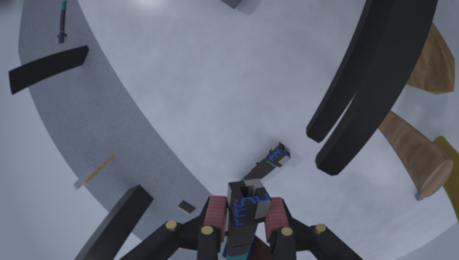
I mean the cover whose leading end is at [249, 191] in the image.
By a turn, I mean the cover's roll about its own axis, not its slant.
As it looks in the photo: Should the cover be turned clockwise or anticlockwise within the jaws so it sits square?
clockwise
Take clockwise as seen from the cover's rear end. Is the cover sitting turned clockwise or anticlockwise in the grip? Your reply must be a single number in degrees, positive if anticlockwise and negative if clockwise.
-18
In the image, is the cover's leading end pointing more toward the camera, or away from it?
toward
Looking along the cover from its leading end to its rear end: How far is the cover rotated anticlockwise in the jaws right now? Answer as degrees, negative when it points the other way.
18
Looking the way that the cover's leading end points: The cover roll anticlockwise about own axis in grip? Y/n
no
